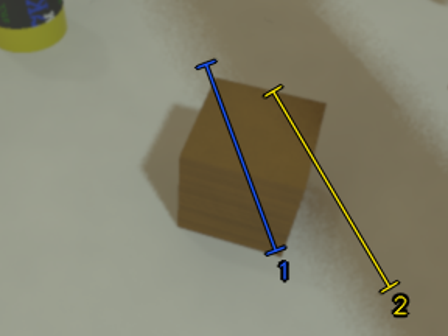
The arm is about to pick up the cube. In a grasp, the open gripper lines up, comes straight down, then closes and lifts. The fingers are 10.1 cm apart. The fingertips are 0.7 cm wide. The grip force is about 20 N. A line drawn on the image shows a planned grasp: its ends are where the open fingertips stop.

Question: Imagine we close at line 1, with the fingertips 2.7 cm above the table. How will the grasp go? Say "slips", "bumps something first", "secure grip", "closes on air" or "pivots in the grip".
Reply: secure grip
